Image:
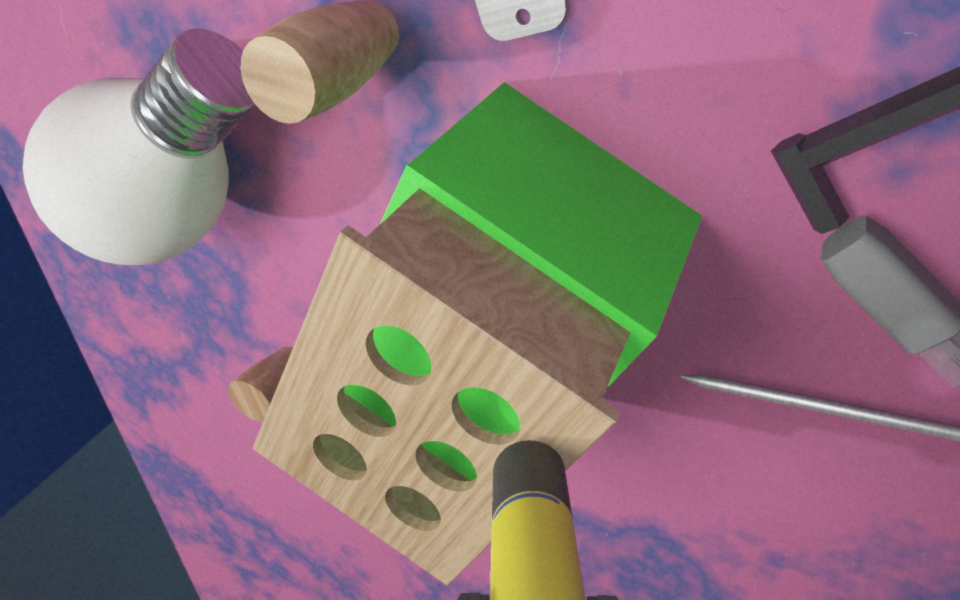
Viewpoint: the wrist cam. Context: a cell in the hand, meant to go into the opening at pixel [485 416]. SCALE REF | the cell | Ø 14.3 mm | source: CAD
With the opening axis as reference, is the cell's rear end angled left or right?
Right

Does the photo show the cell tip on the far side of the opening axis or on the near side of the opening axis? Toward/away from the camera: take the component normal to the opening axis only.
Far side

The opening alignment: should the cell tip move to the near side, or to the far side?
Near side

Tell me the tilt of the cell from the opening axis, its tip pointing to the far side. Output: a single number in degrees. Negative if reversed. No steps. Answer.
+25

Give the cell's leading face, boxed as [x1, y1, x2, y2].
[493, 439, 564, 502]

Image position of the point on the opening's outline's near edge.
(496, 393)

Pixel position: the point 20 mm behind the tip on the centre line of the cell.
(533, 532)

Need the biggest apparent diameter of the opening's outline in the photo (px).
75 px

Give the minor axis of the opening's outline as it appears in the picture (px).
49 px

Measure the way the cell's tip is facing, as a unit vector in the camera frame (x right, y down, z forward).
[0.02, -0.30, 0.95]

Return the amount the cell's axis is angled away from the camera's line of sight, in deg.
31 deg

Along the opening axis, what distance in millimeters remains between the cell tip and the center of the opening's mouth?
3.3 mm

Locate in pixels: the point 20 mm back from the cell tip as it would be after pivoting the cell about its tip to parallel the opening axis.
(489, 551)

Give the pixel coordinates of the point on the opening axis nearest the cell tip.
(478, 427)

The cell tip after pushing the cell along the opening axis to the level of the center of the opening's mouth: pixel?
(534, 459)
